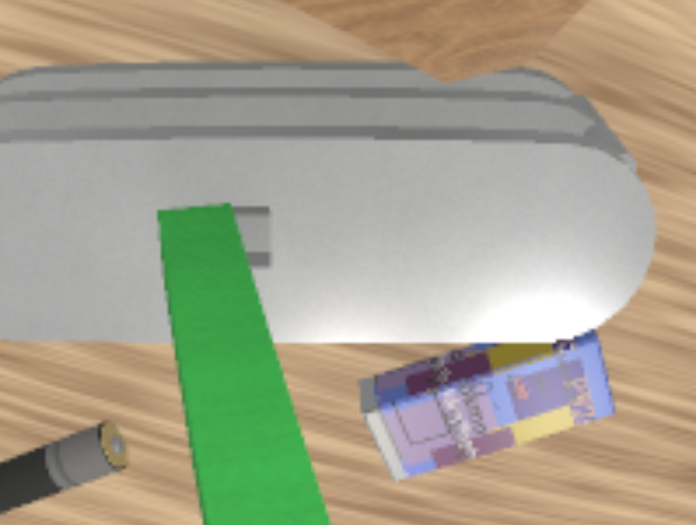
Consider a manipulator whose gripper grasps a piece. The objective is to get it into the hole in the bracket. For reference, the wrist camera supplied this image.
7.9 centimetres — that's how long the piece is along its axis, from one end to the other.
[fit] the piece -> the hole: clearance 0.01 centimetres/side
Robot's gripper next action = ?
Tilt the piece's rear end 12.2 degrees left, pivoting on its tip. Shift the piece 5.1 mm right and 2.4 mm away from the camera. Then slide it straight in.
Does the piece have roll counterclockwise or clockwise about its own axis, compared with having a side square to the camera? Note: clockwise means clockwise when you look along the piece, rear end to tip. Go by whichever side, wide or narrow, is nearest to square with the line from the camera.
clockwise
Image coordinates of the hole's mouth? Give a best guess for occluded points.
(235, 237)
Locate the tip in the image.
(195, 237)
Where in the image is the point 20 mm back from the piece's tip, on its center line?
(214, 325)
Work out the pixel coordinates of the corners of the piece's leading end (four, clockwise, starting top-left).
(160, 211), (227, 204), (229, 262), (165, 269)
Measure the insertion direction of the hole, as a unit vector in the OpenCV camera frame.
[-0.02, -0.52, 0.85]
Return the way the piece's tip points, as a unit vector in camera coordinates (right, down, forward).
[-0.23, -0.52, 0.82]
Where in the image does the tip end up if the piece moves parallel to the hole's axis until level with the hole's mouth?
(201, 214)
